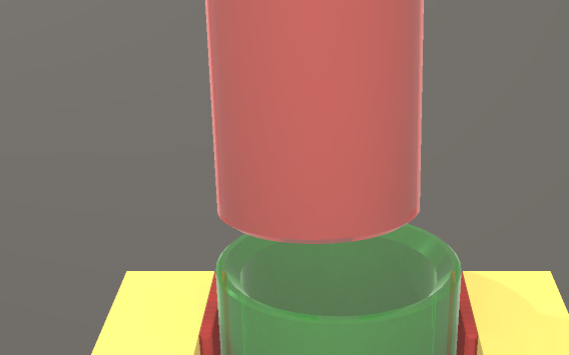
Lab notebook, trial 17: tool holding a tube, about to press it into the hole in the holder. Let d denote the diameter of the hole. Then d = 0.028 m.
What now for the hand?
Tilt the tube's back end 6° toward the viewer, pivoting on its tip. Shift the tube 0.003 m to the right and 0.003 m away from the viewer. Then push it straight in.
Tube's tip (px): [319, 214]
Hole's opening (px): [338, 261]
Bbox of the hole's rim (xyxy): [239, 221, 437, 308]
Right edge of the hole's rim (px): [437, 260]
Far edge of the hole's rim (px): [337, 221]
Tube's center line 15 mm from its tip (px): [316, 103]
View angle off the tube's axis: 73°
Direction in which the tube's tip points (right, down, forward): [0.01, 0.93, 0.36]
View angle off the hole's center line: 64°
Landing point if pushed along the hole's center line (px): [319, 270]
